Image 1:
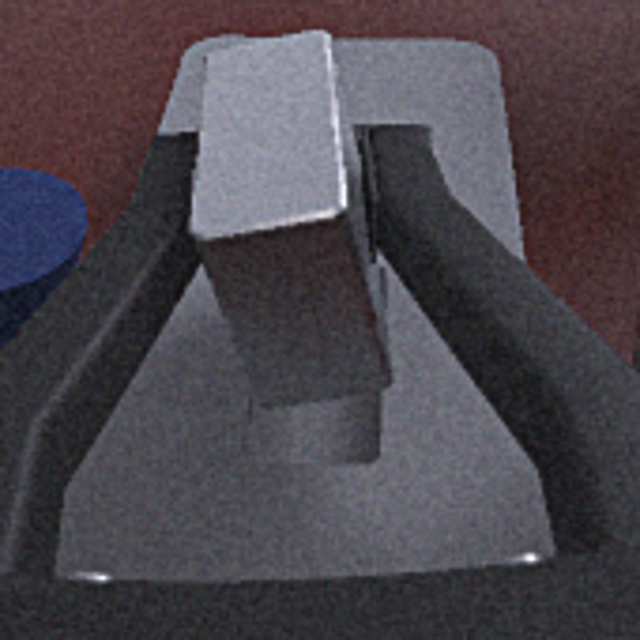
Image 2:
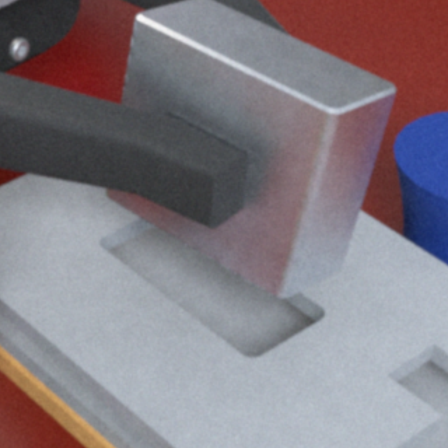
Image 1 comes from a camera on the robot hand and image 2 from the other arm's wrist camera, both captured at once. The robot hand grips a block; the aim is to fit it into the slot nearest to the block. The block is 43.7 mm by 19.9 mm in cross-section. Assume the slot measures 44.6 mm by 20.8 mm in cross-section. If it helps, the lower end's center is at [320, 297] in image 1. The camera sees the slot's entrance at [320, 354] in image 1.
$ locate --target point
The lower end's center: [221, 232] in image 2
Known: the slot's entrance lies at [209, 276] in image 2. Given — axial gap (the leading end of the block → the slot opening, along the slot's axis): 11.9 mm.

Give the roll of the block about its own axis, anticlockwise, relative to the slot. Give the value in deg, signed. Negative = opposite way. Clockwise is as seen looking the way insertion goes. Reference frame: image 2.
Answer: +6.7
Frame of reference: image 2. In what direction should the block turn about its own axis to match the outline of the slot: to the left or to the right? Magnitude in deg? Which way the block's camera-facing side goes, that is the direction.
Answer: left, 6.7 degrees
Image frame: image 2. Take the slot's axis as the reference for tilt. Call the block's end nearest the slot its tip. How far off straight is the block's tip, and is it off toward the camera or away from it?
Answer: 8.9°, toward the camera
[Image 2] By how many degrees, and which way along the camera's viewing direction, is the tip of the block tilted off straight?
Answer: 8.9° toward the camera
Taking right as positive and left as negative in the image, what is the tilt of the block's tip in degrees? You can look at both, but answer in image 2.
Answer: -6.9°
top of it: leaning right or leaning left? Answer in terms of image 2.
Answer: right
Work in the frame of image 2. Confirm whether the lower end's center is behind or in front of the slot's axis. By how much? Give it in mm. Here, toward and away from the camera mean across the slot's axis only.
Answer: in front, 1 mm
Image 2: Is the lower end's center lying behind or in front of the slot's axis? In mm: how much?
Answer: in front, 1 mm
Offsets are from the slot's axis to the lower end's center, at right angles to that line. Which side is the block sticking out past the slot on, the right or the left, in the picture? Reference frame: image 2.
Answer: right
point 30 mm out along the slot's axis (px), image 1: [318, 220]
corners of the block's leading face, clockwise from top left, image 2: [104, 196], [167, 172], [341, 268], [281, 300]
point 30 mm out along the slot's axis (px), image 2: [221, 145]
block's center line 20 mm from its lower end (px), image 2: [244, 134]
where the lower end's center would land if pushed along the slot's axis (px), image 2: [216, 281]
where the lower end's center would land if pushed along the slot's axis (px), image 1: [320, 346]
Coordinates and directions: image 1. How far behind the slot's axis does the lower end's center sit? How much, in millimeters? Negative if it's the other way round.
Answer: +2
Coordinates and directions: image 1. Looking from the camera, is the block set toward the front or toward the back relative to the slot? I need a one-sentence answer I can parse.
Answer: It is set toward the back.
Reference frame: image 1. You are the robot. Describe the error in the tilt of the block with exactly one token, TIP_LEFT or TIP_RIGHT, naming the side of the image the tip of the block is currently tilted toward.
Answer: TIP_RIGHT
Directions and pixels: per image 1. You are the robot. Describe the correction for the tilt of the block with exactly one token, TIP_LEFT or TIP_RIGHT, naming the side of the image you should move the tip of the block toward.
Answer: TIP_LEFT
